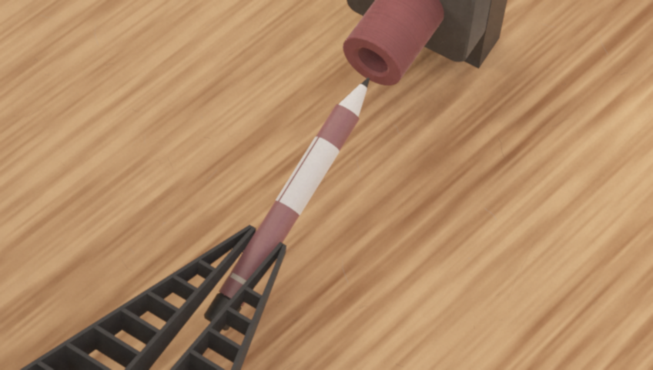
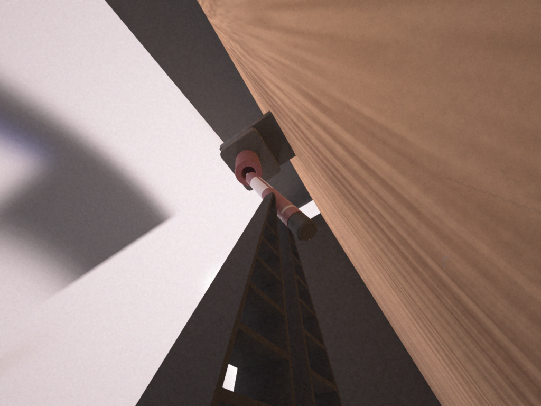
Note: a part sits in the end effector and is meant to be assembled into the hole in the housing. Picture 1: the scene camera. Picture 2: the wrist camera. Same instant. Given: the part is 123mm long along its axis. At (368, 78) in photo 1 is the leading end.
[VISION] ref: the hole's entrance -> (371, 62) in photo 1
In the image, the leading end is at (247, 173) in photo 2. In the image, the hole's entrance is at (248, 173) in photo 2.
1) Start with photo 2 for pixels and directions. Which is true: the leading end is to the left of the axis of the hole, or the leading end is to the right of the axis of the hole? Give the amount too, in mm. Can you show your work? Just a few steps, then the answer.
Leading end at (247, 173), hole at (248, 173)
Gap along the axis ≈ 7.8 mm
Pushed straight in, it lands at (246, 171)
Its miss has a component of 1.8 px to the left
Scale that way ≈ 0.93 px/mm
Offset = 1.8 / 0.93 = 1.9 mm
Answer: left, 1.9 mm
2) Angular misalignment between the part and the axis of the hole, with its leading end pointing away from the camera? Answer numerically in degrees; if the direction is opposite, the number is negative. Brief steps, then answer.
Leading end at (247, 173)
50 mm back along its center line: (262, 188)
If it were straight, that would be at (249, 196)
The difference has a component of 6.1 px nearer to the camera
At about 1.08 px/mm, that's 6.1 / 1.08 = 5.6 mm
Its back end leans asin(5.6 / 50) = 6° that way, so its leading end points further from the camera
Answer: 6
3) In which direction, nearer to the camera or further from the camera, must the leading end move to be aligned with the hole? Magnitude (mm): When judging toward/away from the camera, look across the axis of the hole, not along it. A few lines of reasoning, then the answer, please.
Photo 2: leading end at (247, 173), hole at (248, 173)
Photo 1: leading end at (368, 78), hole at (371, 62)
Let g be the gap along the axis, d the offset away from photo 2's camera, and s the offset to the right in photo 2
s ≈ -1.9 mm
In photo 2 it looks 0.2 mm out along the axis: 0.38 g + 0.93 d + 0.01 s = 0.2
In photo 1 it looks 6.1 mm out along the axis: 0.87 g - 0.09 d + 0.49 s = 6.1
Solving: g = 7.8 mm, d = -2.9 mm
Answer: further, 2.9 mm
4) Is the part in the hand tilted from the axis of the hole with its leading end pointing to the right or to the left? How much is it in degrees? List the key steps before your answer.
Leading end at (247, 173)
50 mm back along its center line: (262, 188)
If it were straight, that would be at (249, 196)
The difference has a component of 13.8 px to the right
At about 1.22 px/mm, that's 13.8 / 1.22 = 11.3 mm
Its back end leans asin(11.3 / 50) = 13° that way, so its leading end points to the left
Answer: left, 13 degrees
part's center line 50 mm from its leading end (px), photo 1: (307, 175)
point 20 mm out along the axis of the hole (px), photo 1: (347, 95)
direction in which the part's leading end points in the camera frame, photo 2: [-0.35, -0.36, 0.86]
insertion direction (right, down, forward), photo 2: [-0.14, -0.50, 0.85]
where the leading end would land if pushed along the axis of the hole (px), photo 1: (378, 65)
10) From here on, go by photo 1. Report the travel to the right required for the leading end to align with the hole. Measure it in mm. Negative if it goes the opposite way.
-3.2
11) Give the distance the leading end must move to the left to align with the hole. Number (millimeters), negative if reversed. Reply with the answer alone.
3.2
